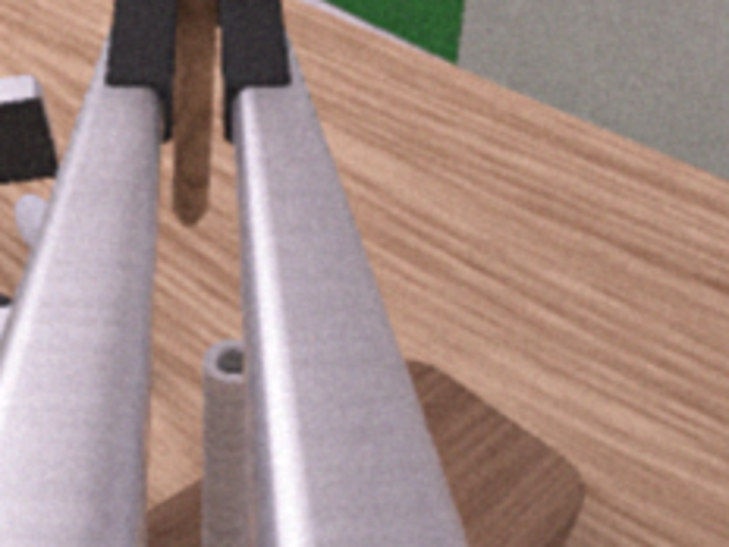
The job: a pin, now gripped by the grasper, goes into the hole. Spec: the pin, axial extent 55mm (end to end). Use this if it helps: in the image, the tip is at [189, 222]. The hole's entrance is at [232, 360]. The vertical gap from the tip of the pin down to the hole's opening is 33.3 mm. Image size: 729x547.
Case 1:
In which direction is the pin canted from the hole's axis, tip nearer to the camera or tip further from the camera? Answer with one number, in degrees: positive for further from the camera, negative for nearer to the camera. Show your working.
Tip at [189, 222]
30 mm back along its center line: [196, 25]
If it were straight, that would be at [188, 19]
The difference has a component of 5.6 px nearer to the camera
At about 4.59 px/mm, that's 5.6 / 4.59 = 1.2 mm
Its tail end leans asin(1.2 / 30) = 2° that way, so its tip points further from the camera
=> 2
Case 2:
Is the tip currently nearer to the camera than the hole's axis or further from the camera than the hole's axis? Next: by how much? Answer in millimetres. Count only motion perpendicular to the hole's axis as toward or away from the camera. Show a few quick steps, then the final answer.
Tip at [189, 222], hole at [232, 360]
Gap along the axis ≈ 33.3 mm
Pushed straight in, it lands at [190, 390]
Its miss has a component of 31.0 px nearer to the camera
Scale that way ≈ 4.99 px/mm
Offset = 31.0 / 4.99 = 6.2 mm
=> nearer, 6.2 mm
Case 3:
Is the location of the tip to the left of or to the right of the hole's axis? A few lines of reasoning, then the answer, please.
Tip at [189, 222], hole at [232, 360]
Gap along the axis ≈ 33.3 mm
Pushed straight in, it lands at [190, 390]
Its miss has a component of 41.8 px to the left
Scale that way ≈ 6.85 px/mm
Offset = 41.8 / 6.85 = 6.1 mm
=> left
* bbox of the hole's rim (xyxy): [215, 347, 250, 373]
